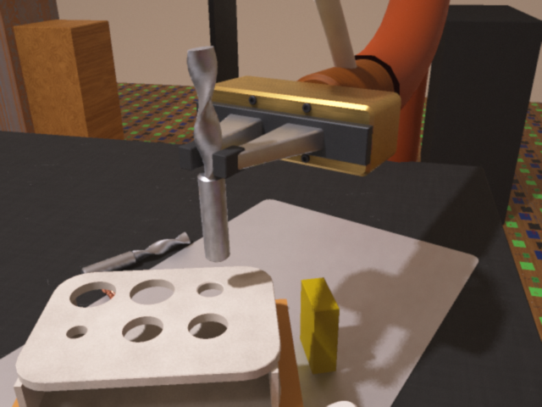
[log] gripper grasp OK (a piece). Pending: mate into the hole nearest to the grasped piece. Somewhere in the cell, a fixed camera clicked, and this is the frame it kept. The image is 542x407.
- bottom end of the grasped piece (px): (217, 256)
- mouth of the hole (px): (210, 288)
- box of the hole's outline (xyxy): [197, 281, 223, 296]
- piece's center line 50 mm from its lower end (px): (210, 165)
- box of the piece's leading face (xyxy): [207, 251, 227, 262]
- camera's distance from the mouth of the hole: 27.0 cm
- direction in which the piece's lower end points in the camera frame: [0.02, 0.89, 0.46]
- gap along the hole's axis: 17.6 mm
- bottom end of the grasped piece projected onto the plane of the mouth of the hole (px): (219, 285)
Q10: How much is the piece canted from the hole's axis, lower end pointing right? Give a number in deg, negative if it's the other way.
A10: +1
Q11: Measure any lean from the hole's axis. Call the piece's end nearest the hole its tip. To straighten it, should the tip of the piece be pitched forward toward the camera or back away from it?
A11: The tip should be pitched forward toward the camera.
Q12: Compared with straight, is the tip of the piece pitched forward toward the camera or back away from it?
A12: The tip is pitched back away from the camera.
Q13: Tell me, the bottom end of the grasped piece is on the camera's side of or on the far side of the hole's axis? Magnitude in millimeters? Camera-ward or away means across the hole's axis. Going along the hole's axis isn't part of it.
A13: far side, 2.0 mm
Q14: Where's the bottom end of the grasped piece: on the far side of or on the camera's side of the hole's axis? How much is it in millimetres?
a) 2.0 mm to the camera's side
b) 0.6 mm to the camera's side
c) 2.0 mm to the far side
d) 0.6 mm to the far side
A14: c
